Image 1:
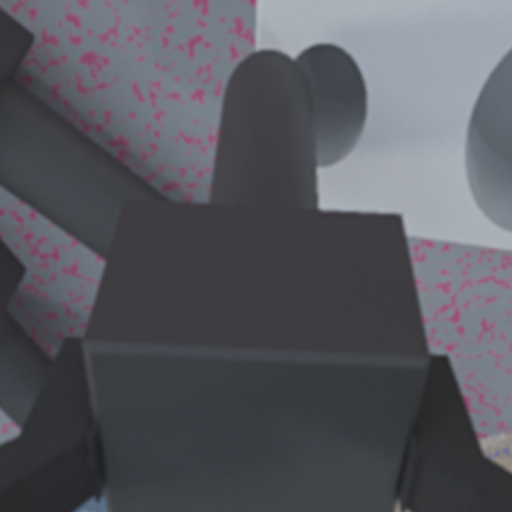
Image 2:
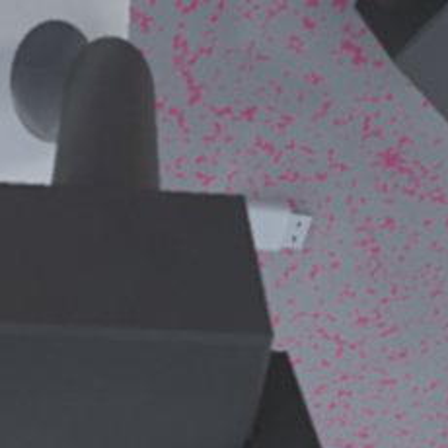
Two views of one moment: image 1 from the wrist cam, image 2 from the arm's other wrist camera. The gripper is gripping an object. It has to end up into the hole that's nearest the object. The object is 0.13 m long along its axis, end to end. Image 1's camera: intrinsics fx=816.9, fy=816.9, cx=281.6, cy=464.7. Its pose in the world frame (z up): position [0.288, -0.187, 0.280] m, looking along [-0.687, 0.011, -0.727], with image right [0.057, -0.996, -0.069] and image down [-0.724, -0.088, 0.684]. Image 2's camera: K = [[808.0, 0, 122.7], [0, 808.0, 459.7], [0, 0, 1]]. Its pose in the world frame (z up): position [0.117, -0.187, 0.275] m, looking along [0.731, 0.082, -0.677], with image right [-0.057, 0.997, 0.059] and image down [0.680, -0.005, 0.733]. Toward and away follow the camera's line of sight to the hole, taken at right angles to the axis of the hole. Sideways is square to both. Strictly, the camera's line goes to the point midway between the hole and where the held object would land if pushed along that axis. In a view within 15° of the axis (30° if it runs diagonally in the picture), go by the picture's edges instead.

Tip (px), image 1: x=267, y=114
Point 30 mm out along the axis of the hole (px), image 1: x=303, y=152
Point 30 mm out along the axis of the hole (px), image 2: x=70, y=137
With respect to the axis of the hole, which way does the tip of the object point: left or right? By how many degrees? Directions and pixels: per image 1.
10.4 degrees left
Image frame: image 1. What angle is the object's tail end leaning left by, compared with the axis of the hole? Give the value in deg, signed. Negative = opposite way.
-10.4
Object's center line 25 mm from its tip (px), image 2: x=107, y=143
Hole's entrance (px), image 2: x=55, y=84
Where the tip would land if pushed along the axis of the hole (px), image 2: x=103, y=85
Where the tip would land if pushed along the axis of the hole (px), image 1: x=275, y=100
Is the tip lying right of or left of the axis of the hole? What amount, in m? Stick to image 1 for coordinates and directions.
0.0121 m left
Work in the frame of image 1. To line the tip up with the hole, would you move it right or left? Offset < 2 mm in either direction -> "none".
Right
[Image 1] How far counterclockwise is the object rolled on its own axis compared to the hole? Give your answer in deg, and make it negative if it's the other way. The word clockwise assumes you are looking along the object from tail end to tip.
+0.1
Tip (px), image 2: x=109, y=101
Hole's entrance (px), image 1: x=322, y=108
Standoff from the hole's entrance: 0.0102 m
